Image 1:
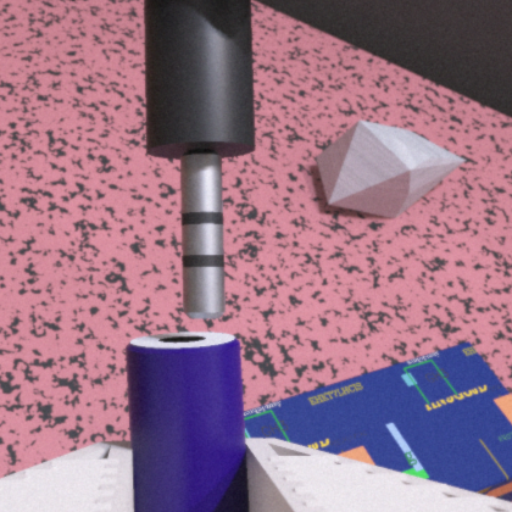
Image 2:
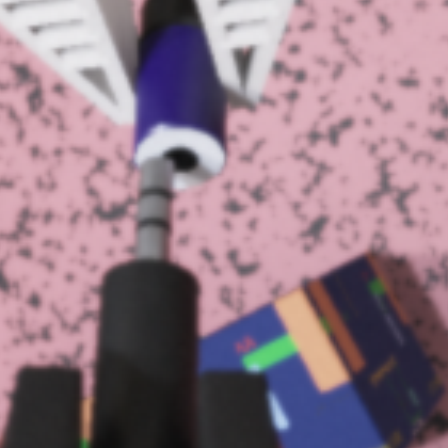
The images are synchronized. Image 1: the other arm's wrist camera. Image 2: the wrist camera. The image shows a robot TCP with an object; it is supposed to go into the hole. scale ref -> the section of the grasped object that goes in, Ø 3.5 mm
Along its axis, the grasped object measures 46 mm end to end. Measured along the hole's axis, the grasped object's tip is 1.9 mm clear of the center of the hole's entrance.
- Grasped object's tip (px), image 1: [204, 318]
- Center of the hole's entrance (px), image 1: [182, 339]
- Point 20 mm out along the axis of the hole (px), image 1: [169, 105]
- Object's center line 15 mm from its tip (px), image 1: [200, 139]
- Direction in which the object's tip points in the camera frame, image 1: [0.01, 0.99, -0.10]
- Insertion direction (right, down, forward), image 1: [0.05, 1.00, -0.02]
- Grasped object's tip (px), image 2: [157, 162]
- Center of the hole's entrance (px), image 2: [179, 159]
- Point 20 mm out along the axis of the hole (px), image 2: [177, 325]
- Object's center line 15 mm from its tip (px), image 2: [150, 294]
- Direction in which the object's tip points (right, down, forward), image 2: [0.06, -0.78, 0.62]
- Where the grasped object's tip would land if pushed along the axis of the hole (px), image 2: [157, 148]
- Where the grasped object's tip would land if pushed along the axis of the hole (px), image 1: [205, 342]
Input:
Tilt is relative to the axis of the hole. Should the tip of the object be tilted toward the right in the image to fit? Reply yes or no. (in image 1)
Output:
yes
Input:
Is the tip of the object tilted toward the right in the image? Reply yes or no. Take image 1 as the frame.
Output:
no
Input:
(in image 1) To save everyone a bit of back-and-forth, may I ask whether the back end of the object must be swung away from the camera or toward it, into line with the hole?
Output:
Toward
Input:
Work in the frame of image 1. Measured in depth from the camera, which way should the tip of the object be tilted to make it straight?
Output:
Away from the camera
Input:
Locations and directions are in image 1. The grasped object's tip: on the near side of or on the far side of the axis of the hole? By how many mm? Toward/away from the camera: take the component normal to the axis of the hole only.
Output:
Near side, 1.9 mm
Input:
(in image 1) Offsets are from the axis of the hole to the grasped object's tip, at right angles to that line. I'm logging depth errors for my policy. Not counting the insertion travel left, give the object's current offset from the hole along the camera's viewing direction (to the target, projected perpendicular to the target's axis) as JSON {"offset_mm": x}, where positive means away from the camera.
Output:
{"offset_mm": -1.9}
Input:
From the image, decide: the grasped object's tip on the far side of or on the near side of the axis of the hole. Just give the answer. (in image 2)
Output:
Near side
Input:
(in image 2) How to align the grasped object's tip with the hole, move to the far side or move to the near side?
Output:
Far side
